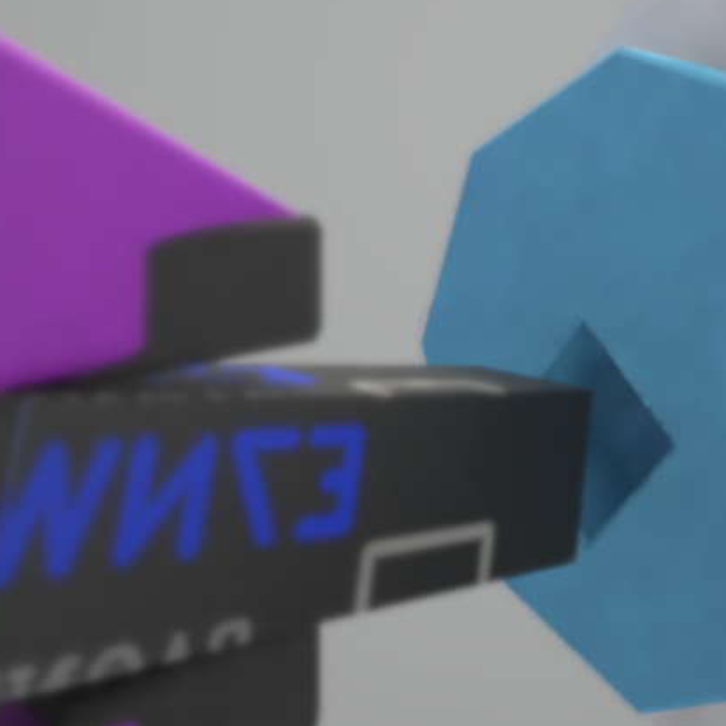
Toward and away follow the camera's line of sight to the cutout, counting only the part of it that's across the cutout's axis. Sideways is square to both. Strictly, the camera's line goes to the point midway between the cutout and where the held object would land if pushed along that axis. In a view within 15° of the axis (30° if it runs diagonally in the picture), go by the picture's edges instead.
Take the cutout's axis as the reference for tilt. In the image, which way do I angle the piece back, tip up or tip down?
Tip up
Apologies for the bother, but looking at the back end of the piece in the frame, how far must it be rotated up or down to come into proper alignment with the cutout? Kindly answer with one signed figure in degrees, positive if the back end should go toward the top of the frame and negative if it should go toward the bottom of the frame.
-6°
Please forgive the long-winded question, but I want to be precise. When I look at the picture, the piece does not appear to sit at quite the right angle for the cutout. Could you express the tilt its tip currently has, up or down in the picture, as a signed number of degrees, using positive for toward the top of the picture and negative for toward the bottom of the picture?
-6°
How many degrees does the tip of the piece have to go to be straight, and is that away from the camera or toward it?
5°, toward the camera
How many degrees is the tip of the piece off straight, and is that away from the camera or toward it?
5°, away from the camera
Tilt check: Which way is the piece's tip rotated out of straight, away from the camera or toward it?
The tip is rotated 5° away from the camera.
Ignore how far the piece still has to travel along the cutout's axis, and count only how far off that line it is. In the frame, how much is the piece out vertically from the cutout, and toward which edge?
0.8 mm, toward the bottom edge
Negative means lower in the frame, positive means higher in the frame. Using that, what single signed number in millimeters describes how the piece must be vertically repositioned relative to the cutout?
+0.8 mm
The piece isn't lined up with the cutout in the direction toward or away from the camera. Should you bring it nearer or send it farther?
Farther
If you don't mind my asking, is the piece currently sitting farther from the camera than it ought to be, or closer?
closer
